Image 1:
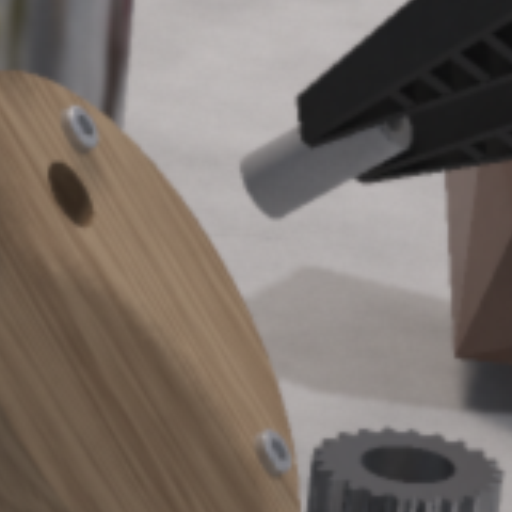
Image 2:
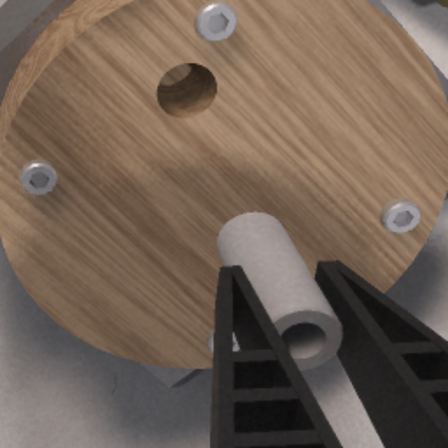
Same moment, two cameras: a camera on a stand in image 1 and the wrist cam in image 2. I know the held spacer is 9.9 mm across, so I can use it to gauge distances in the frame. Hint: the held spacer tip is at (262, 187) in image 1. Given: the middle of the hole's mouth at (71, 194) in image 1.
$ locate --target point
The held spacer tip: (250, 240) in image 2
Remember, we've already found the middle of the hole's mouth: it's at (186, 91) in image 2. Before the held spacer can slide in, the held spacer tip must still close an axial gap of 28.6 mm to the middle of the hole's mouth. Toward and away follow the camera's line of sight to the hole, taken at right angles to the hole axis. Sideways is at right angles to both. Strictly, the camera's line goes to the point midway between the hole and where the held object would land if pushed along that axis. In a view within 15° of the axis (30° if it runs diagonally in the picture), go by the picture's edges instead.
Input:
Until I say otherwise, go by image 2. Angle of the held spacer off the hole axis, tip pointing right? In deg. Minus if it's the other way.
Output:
2
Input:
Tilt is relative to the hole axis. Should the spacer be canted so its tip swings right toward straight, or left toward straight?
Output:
Left
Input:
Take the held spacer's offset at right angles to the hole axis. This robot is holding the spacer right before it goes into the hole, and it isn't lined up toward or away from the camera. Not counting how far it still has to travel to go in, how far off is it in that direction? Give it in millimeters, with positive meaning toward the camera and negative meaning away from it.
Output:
-12 mm
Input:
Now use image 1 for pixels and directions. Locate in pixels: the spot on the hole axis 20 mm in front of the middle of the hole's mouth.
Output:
(184, 131)
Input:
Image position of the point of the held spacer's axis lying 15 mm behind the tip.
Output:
(350, 137)
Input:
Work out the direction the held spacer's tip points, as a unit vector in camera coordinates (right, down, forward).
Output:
[-0.76, 0.44, 0.48]
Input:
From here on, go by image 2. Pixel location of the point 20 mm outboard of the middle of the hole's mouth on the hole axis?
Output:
(219, 140)
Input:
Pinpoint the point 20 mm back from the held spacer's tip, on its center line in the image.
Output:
(297, 330)
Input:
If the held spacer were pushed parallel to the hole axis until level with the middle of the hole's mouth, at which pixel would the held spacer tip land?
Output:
(200, 153)
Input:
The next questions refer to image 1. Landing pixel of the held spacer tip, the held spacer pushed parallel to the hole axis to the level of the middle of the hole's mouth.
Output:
(97, 276)
